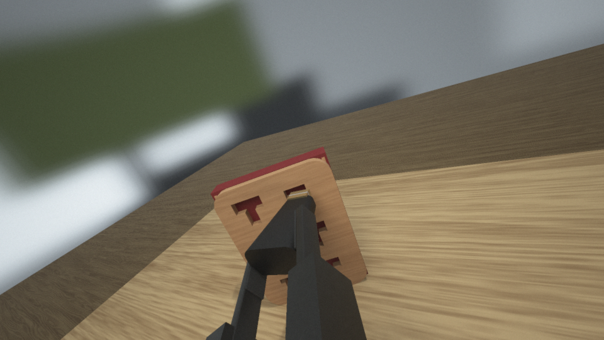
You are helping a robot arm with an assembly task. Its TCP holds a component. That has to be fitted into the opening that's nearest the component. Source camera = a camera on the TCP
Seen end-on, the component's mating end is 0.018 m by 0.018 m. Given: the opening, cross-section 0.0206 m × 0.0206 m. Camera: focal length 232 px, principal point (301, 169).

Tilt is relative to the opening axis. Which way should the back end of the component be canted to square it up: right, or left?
It should be canted right.

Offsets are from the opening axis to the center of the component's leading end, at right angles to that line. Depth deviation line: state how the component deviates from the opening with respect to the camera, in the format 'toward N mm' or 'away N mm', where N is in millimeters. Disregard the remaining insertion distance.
toward 2.2 mm

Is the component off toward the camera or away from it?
toward

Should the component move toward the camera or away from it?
away

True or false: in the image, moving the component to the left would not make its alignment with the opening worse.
True

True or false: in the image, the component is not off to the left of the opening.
True

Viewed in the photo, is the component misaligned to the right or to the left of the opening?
Right

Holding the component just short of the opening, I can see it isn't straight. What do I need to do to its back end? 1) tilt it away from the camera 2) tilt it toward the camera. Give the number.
2
